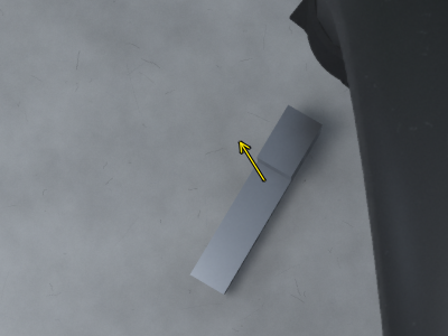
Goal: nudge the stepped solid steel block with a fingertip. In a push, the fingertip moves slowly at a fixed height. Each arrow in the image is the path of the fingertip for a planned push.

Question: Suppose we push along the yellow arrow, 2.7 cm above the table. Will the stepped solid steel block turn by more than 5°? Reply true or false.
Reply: false
